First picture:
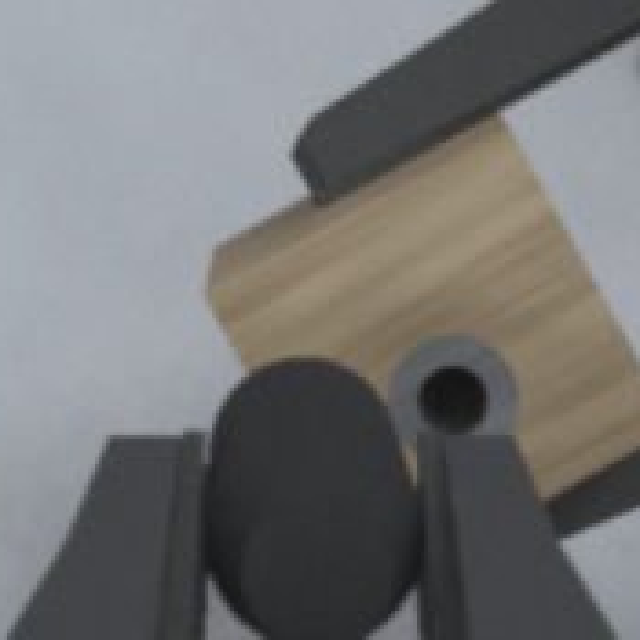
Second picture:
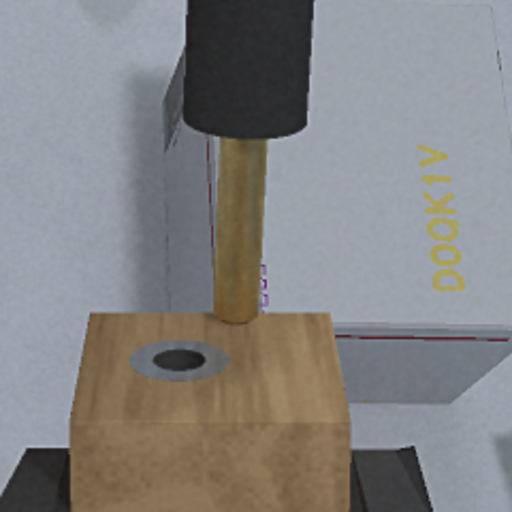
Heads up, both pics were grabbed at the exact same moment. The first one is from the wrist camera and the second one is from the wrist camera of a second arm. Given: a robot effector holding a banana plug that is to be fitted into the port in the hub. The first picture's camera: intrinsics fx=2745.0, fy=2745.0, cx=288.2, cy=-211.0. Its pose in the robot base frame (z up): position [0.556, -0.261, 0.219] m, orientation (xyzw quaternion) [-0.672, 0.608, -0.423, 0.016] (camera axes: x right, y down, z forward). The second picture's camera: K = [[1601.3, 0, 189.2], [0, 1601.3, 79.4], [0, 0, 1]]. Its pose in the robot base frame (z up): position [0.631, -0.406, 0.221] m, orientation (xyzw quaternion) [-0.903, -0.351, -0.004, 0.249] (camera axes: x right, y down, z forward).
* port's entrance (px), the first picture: (453,400)
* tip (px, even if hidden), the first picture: (296,400)
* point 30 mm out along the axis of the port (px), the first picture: (484,528)
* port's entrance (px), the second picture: (179,360)
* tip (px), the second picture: (235,318)
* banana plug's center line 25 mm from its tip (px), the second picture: (248,38)
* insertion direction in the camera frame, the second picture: [0.00, 0.97, 0.24]
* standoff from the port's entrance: 0 mm
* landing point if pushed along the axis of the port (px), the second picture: (235,320)
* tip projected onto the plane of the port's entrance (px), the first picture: (296,399)
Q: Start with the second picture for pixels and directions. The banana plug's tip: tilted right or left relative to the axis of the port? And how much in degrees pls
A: left, 2°
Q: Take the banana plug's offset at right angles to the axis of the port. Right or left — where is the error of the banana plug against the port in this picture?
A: Right
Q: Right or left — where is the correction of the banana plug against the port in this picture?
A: Left
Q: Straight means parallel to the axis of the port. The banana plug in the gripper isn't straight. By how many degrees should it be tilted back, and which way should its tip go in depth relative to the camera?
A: 3°, tip toward the camera
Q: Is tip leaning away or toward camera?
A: away
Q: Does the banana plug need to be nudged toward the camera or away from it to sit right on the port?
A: Toward it
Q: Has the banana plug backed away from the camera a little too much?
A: Yes
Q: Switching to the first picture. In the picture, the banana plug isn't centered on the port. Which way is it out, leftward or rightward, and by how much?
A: Leftward, 10 mm
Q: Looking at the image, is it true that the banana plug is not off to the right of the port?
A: Yes
